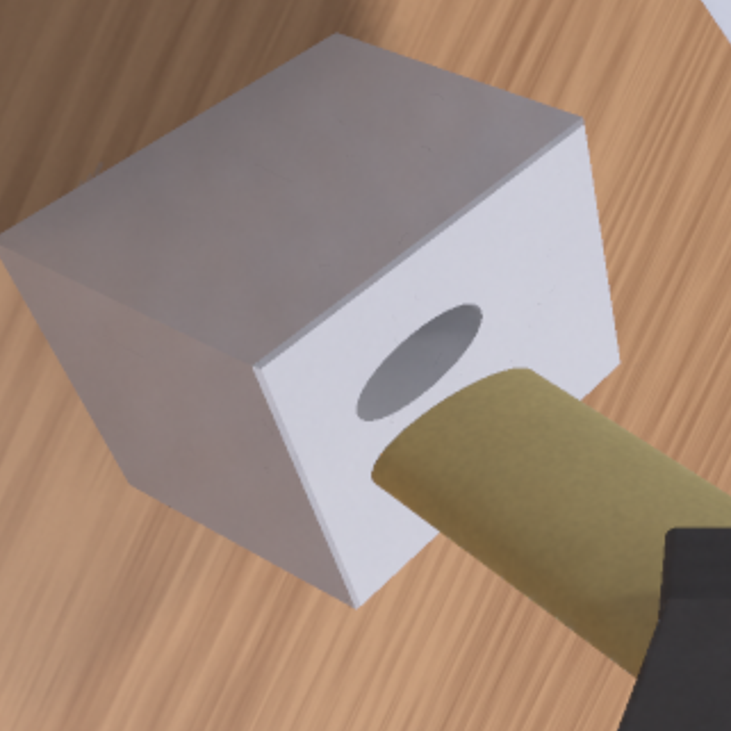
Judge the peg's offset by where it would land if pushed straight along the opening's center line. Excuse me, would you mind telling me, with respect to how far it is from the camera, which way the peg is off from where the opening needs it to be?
Too near the camera
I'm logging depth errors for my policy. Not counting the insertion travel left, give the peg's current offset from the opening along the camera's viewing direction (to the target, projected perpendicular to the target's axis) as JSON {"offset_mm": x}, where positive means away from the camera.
{"offset_mm": -19}
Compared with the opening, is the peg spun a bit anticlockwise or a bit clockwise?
clockwise
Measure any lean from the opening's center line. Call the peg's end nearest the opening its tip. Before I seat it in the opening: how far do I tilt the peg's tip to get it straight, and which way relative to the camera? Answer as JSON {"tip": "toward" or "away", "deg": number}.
{"tip": "toward", "deg": 6}
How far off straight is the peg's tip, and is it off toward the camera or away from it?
6°, away from the camera
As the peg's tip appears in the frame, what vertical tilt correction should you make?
Tip tilted down
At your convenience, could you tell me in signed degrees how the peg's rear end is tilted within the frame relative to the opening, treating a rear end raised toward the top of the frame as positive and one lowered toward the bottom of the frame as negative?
-7°
